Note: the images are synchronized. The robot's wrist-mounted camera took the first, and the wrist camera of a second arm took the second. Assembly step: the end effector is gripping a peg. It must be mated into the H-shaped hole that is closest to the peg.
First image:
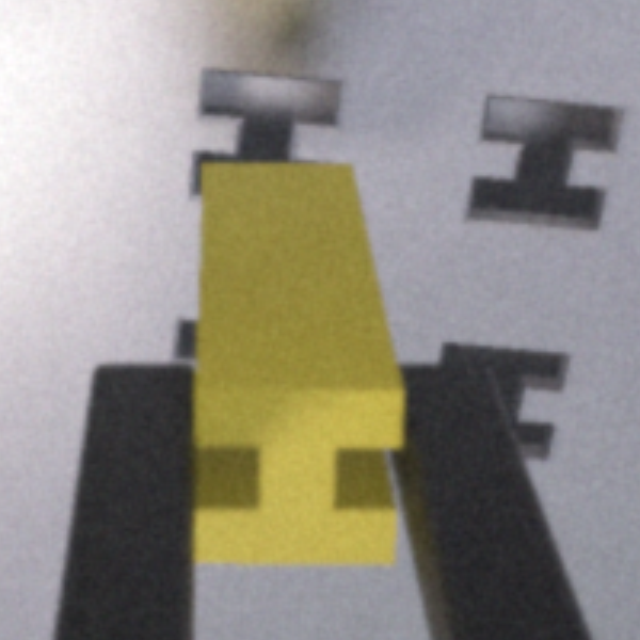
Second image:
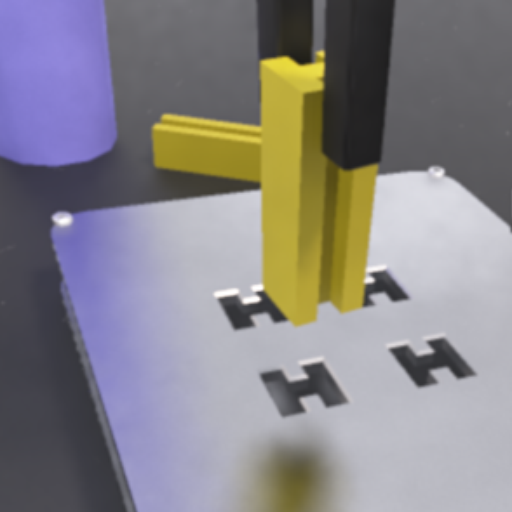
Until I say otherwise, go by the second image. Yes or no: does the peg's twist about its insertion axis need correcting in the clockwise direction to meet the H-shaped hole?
Yes

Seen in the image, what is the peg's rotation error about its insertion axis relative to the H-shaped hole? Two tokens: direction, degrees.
anticlockwise 5.6

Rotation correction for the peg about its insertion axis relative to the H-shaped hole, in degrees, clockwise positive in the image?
+5.6

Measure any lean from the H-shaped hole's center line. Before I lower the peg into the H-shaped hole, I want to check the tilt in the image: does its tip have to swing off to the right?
No

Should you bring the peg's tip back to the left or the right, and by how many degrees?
The left, 2.0°
